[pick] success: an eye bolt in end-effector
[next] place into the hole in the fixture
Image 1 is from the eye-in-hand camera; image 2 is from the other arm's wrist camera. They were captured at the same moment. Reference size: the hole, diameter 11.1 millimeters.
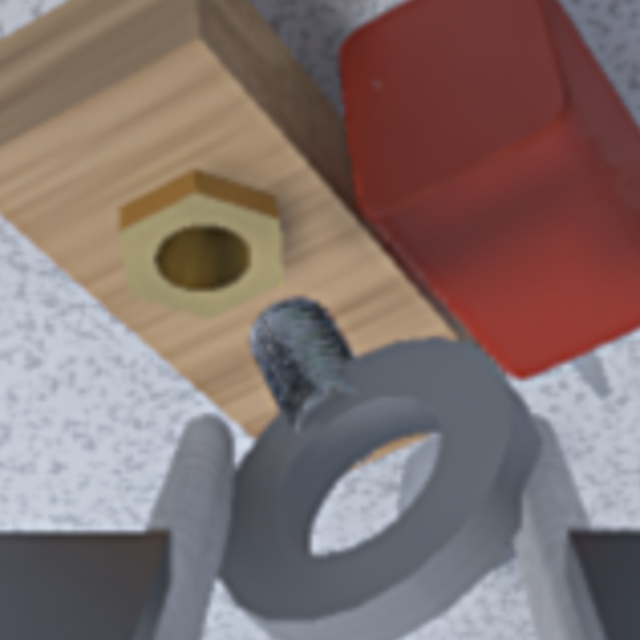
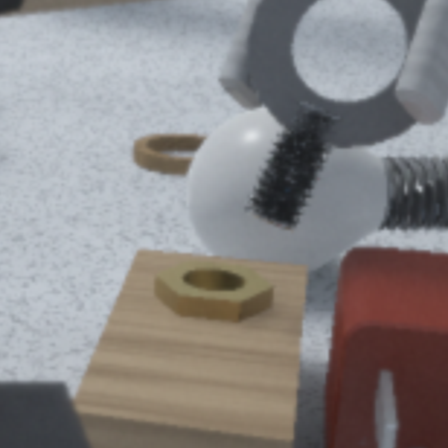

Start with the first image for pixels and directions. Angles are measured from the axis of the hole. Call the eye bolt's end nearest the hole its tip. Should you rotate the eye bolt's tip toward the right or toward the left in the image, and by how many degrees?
Toward the right, 10°
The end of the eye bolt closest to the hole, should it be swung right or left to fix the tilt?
It should be swung right.
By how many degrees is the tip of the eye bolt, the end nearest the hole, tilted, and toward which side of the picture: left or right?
10° to the left
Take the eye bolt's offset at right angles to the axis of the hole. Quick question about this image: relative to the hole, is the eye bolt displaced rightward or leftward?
It's displaced rightward.
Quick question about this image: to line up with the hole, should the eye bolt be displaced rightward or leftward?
It should be displaced leftward.
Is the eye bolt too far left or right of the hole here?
right
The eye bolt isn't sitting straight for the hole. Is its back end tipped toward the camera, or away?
Toward
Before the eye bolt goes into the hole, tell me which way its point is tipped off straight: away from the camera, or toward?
Away
